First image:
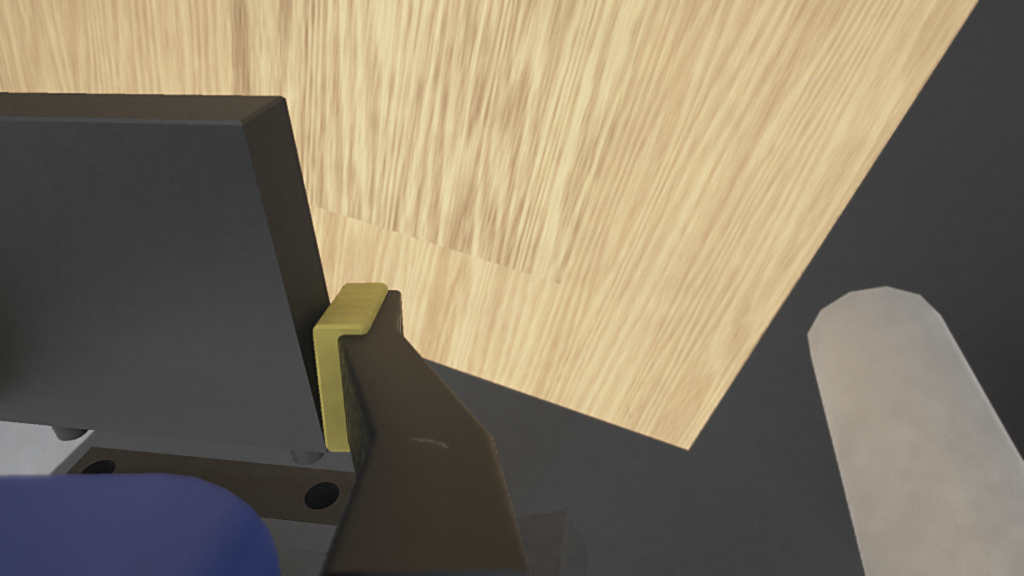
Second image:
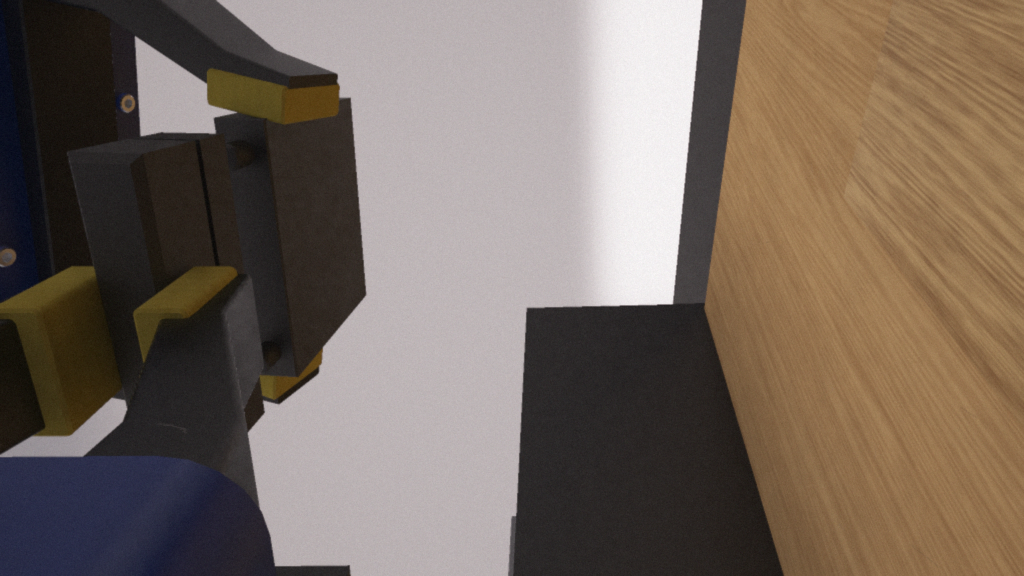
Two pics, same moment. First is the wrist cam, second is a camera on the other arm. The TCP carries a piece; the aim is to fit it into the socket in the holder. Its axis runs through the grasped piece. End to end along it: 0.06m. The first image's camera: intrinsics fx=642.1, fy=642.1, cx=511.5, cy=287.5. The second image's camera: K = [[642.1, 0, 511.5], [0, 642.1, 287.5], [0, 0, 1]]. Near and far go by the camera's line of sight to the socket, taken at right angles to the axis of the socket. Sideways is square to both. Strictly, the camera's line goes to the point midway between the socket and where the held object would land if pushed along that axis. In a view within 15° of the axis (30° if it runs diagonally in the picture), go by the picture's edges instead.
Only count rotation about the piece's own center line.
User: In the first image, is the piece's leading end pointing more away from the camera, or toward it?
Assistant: away
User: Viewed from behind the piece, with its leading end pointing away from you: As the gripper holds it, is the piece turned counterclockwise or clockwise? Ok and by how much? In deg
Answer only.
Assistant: clockwise, 10°
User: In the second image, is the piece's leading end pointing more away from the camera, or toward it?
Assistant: toward
